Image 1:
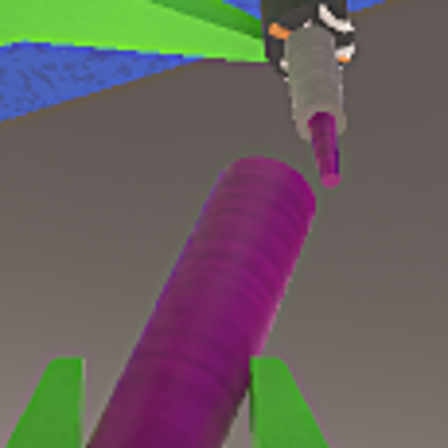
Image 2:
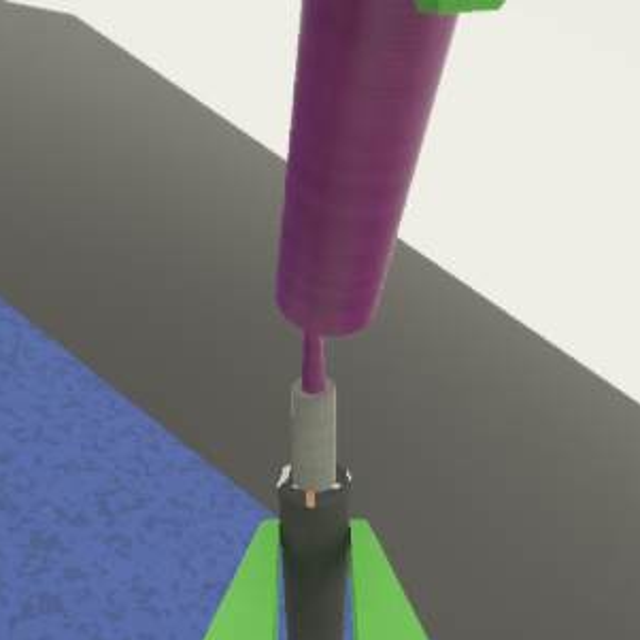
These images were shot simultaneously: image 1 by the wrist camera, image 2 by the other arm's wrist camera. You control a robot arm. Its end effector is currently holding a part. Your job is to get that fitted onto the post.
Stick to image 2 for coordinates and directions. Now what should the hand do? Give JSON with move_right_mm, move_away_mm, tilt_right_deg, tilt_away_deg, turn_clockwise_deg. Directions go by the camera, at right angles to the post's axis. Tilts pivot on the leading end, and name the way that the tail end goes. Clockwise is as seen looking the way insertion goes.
{"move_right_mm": -1.4, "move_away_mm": 7.0, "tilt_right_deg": -8, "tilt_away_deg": 17, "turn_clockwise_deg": 0}
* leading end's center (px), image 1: (266, 197)
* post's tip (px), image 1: (331, 180)
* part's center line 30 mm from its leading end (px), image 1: (166, 423)
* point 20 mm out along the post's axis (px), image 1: (354, 320)
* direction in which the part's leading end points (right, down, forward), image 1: [0.32, -0.70, 0.64]
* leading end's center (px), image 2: (325, 300)
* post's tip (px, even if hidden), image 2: (312, 311)
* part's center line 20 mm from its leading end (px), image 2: (366, 78)
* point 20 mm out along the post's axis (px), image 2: (311, 100)
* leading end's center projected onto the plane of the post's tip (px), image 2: (325, 342)
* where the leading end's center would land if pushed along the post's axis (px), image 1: (263, 168)
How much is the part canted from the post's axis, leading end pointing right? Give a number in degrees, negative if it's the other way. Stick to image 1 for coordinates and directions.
+19
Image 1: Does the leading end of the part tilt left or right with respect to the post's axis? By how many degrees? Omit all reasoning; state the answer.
right, 19°
